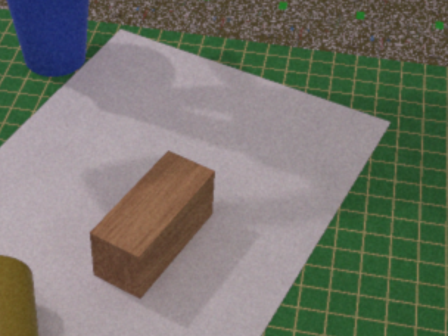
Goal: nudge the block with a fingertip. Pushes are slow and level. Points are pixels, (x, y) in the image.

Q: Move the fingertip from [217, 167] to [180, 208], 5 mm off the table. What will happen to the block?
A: It slides along with almost no turn.
